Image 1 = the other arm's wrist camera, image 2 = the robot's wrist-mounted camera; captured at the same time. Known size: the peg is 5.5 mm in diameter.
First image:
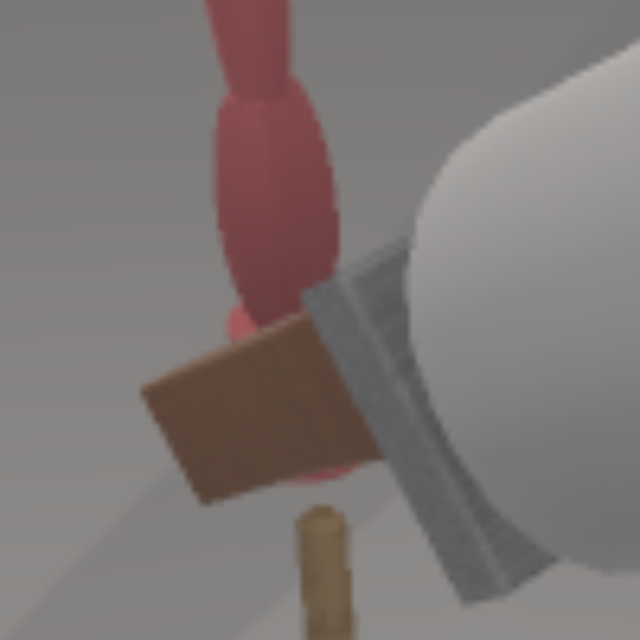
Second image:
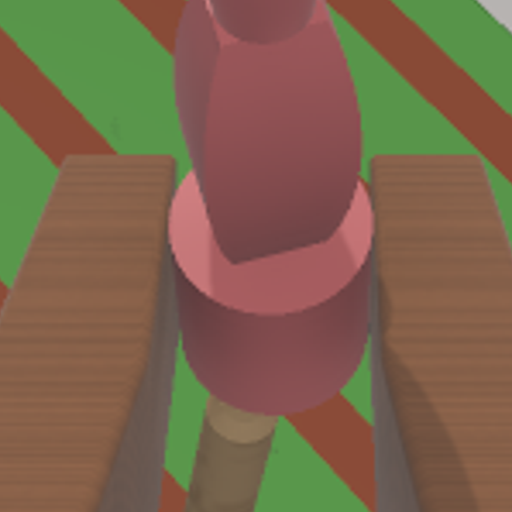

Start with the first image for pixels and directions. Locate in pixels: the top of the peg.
(320, 512)
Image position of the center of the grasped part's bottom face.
(311, 447)
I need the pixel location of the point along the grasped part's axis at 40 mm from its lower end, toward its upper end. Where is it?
(262, 105)
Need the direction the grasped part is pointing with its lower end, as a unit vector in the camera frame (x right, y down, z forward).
[0.04, 0.74, 0.67]
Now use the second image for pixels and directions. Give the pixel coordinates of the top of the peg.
(244, 403)
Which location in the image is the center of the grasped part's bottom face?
(274, 331)
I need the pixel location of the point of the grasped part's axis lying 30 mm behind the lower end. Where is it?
(267, 110)
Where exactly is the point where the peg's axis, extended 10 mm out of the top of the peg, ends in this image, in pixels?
(261, 331)
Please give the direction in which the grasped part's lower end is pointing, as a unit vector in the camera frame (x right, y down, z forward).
[0.00, 0.51, 0.86]
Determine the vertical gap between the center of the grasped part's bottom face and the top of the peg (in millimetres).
6.4 mm
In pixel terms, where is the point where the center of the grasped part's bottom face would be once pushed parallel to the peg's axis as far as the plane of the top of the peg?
(263, 376)
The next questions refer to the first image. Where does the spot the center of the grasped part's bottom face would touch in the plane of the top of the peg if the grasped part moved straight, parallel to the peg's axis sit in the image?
(316, 501)
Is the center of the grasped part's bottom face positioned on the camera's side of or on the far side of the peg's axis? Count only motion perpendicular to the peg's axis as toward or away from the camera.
far side
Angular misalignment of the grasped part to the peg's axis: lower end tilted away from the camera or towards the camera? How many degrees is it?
away, 10 deg
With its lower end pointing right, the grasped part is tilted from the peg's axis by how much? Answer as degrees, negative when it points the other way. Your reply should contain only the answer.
3
